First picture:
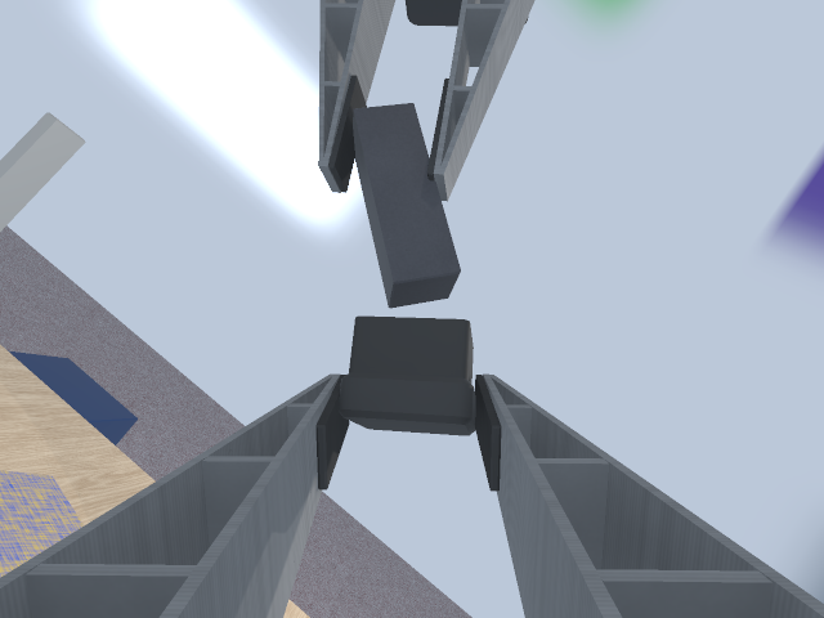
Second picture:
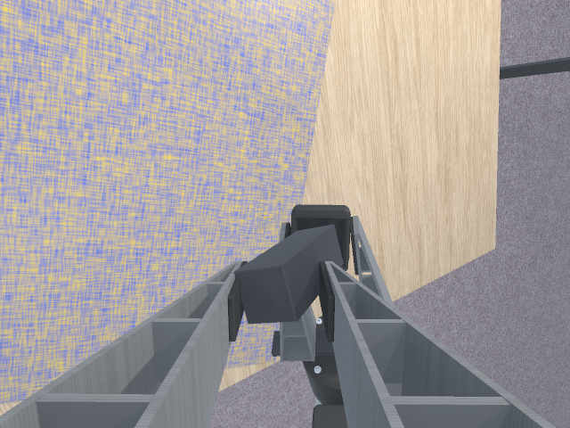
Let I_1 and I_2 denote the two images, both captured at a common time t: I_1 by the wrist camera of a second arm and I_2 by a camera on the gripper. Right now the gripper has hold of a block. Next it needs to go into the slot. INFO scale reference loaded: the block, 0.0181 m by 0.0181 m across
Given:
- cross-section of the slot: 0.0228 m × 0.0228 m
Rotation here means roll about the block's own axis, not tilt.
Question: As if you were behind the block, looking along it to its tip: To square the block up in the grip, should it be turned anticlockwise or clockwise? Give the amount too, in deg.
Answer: clockwise, 15 degrees

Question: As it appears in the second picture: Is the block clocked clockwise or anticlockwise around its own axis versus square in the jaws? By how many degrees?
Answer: anticlockwise, 15 degrees

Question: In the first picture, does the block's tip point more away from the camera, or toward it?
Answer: toward

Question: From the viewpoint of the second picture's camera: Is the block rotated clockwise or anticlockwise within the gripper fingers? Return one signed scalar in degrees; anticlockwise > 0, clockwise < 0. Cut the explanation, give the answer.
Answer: 15
